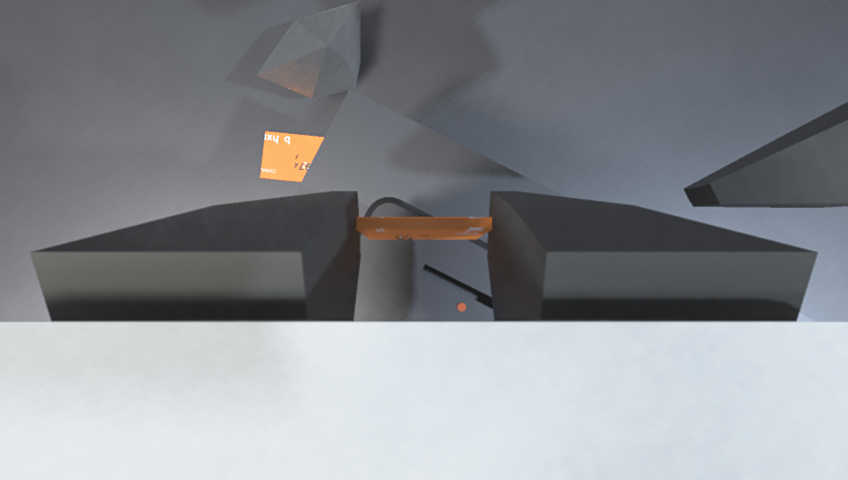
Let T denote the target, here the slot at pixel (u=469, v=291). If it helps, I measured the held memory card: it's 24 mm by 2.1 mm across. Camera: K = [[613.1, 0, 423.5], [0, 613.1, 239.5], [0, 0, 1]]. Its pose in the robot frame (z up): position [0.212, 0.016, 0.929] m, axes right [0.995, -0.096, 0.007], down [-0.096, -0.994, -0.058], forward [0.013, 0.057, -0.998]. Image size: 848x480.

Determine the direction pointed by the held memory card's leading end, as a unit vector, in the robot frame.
[0.00, 0.00, -1.00]
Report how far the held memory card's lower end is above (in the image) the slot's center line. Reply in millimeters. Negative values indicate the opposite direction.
13.0
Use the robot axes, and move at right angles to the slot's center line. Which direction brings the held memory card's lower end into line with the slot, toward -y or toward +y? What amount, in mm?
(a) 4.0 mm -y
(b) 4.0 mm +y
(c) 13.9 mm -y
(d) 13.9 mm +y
c
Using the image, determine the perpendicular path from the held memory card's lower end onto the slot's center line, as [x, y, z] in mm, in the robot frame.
[9.5, -13.9, 0.0]
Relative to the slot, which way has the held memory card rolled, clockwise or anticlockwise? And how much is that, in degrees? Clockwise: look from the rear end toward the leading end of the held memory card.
27 deg anticlockwise
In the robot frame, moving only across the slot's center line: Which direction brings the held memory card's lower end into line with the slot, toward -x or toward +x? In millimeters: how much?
9.5 mm +x
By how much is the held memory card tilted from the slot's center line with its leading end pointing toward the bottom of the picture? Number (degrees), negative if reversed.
0
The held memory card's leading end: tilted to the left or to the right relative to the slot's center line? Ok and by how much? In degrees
0 deg
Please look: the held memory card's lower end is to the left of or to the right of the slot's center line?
left
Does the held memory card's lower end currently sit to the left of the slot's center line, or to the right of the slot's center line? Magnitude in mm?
10.8 mm left
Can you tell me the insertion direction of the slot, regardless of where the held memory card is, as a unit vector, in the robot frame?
[0.00, 0.00, -1.00]
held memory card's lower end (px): [423, 234]
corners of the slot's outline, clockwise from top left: [425, 263], [518, 310], [513, 319], [420, 272]
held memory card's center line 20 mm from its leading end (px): [423, 228]
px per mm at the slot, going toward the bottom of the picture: 4.3
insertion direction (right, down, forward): [-0.01, 0.06, 1.00]
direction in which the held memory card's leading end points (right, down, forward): [-0.01, 0.06, 1.00]
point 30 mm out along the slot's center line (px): [482, 295]
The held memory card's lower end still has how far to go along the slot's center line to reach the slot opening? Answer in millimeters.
Can't tell exactly from nearly end-on: about 0 to 11 mm. A side view would help.
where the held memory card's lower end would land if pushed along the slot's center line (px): [422, 236]
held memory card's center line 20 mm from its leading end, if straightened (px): [423, 228]
